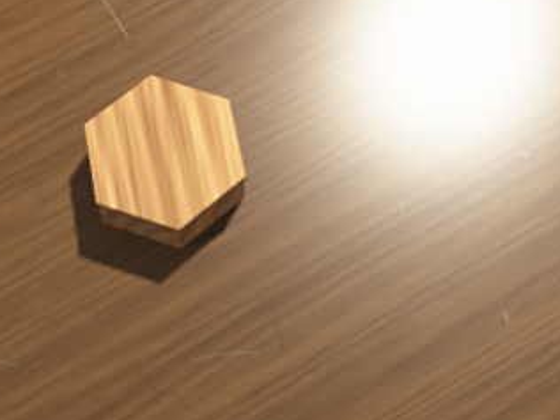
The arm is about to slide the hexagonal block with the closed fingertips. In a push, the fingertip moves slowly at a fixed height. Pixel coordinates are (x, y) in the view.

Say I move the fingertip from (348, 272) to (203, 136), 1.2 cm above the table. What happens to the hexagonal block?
It slides, and turns counterclockwise by about 35° (seen from above).
